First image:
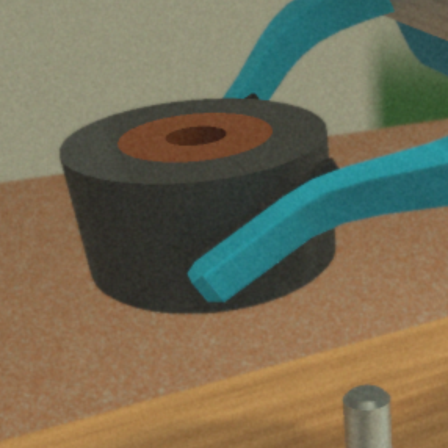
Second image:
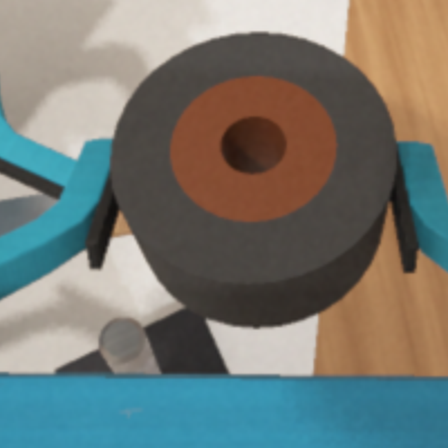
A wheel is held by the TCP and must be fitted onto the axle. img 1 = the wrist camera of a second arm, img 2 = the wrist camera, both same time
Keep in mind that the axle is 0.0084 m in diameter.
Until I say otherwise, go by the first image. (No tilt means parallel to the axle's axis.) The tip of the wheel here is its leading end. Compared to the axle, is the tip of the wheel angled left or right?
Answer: Right.
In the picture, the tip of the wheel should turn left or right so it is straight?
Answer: left
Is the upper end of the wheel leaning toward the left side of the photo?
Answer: Yes
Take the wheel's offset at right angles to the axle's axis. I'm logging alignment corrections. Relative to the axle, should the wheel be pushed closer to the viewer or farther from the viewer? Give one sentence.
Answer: It should be pushed closer to the viewer.
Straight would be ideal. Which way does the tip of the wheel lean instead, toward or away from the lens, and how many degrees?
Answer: Away from the lens, 6°
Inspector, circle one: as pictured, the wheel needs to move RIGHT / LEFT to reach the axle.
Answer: Right
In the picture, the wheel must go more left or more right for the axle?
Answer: More right
